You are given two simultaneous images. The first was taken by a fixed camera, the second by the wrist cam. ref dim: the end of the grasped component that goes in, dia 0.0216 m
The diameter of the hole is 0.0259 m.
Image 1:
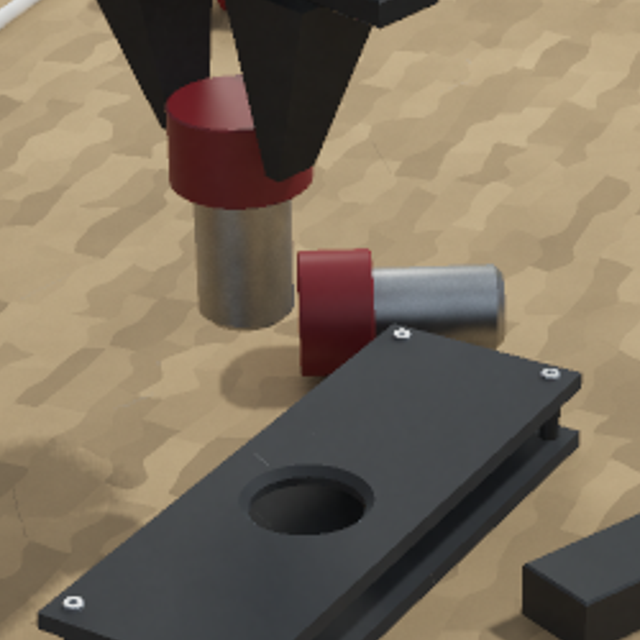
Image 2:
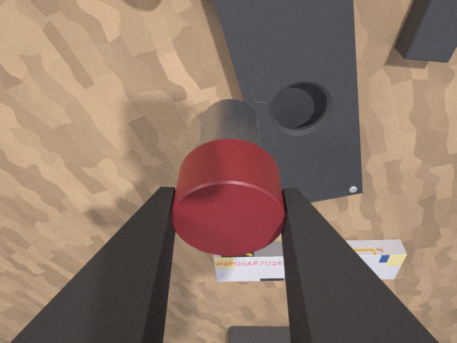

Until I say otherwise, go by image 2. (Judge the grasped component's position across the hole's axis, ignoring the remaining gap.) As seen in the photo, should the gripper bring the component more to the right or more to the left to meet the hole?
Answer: It should bring it more to the right.
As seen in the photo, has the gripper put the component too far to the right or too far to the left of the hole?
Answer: It has put it too far to the left.
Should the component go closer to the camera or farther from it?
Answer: Farther
